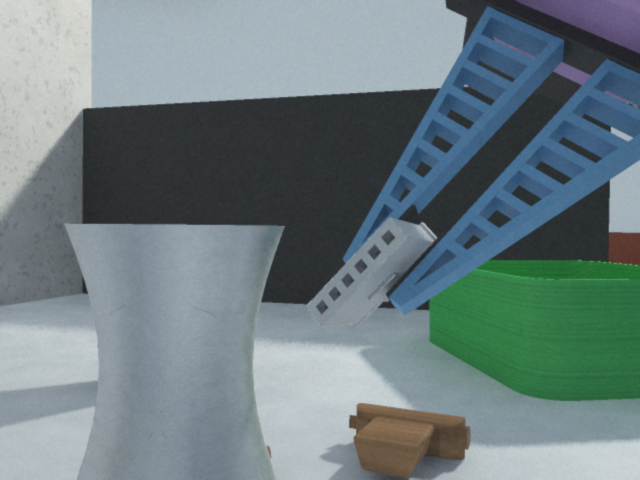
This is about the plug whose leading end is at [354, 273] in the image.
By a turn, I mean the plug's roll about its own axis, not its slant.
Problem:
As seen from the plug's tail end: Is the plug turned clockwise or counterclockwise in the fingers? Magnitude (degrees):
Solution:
Counterclockwise, 11.5°
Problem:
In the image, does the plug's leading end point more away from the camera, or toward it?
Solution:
Toward
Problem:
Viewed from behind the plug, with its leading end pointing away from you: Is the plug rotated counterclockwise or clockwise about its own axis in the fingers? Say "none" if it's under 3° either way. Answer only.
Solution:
Counterclockwise
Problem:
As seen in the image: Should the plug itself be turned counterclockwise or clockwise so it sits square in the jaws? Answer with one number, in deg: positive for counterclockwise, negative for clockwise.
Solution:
11.5
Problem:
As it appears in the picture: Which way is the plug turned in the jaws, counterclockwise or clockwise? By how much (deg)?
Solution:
Clockwise, 11.5°
